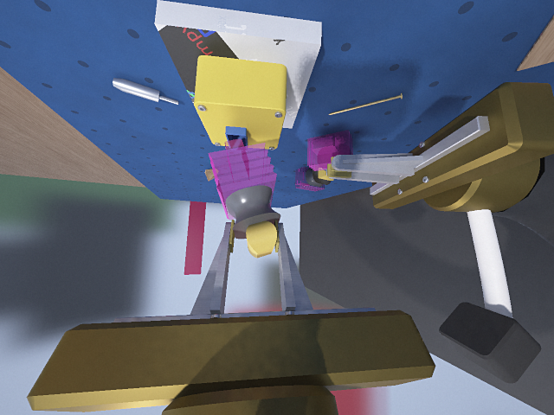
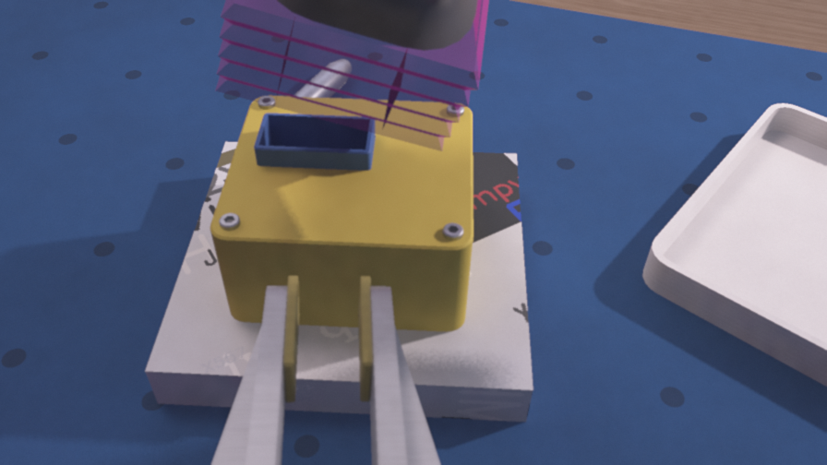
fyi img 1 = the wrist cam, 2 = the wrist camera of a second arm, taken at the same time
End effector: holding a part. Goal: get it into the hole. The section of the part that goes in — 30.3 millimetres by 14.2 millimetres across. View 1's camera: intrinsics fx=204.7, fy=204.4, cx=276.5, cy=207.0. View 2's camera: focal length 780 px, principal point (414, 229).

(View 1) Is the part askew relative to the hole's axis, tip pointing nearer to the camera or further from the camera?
further

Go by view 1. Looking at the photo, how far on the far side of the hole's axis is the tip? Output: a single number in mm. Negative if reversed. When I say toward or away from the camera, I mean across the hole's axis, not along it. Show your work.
View 1: tip at (234, 150), hole at (237, 143)
View 2: tip at (332, 102), hole at (315, 131)
Let g be the gap along the axis, d the offset away from view 1's camera, and s the offset to the right in view 1
s ≈ -2.3 mm
In view 1 it looks 6.6 mm out along the axis: 0.91 g + 0.4 d = 6.6
In view 2 it looks 5.4 mm across the axis (right is positive): -0.95 d - 0.31 s = 5.4
Solving: g = 9.4 mm, d = -4.9 mm
=> -4.9

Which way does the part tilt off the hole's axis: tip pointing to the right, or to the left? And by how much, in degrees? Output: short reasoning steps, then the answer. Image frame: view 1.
Tip at (234, 150)
50 mm back along its center line: (249, 200)
If it were straight, that would be at (230, 207)
The difference has a component of 17.1 px to the right
At about 1.24 px/mm, that's 17.1 / 1.24 = 13.8 mm
Its back end leans asin(13.8 / 50) = 16° that way, so its tip points to the left
=> 16 deg left

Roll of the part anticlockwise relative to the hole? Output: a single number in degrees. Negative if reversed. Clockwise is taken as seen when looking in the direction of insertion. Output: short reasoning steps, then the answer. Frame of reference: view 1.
Across its tip, its midline runs from (226, 152) to (241, 149)
Matched to the hole, that would run from (227, 152) to (241, 149)
So it's rolled about 2° clockwise
=> -2
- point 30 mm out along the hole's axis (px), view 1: (235, 175)
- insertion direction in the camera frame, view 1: [0.03, -0.99, 0.13]
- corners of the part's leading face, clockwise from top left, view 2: (289, 72), (381, 97), (374, 133), (280, 108)
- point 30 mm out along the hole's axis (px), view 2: (307, 41)
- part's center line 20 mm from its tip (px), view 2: (345, 60)
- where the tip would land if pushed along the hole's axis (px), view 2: (334, 128)
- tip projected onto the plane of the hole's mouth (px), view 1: (234, 140)
